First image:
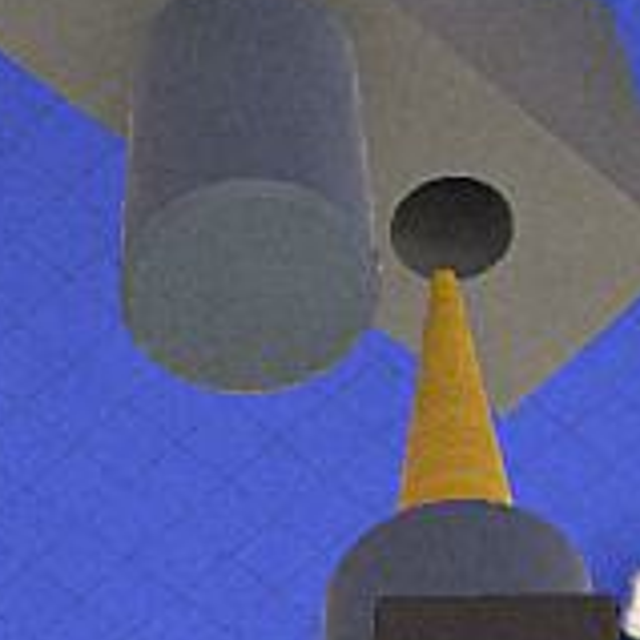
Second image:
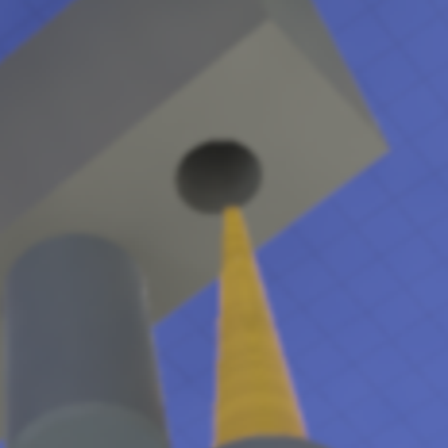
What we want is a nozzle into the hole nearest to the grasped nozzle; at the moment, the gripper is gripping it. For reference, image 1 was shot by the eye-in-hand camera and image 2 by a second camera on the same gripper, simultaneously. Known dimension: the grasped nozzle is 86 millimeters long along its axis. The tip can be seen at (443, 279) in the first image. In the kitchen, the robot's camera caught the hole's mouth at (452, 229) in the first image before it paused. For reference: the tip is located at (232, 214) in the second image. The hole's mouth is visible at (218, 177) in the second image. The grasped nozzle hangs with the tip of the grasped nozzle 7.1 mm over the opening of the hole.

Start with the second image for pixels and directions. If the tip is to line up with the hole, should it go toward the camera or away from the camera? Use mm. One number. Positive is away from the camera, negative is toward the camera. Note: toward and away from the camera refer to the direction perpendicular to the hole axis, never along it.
-2
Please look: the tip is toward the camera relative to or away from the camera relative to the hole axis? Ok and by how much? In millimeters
Away, 2 mm
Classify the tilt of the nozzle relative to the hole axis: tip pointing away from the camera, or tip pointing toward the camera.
Toward
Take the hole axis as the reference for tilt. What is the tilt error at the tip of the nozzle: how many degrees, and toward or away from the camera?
2° toward the camera
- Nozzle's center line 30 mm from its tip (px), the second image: (251, 369)
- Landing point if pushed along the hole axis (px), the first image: (437, 239)
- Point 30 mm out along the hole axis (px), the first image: (484, 416)
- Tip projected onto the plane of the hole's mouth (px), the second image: (224, 186)
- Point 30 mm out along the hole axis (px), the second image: (255, 308)
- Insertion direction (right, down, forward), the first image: [-0.19, -0.47, 0.86]
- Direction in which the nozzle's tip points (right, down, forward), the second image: [0.01, -0.49, 0.87]
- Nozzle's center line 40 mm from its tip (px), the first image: (455, 530)
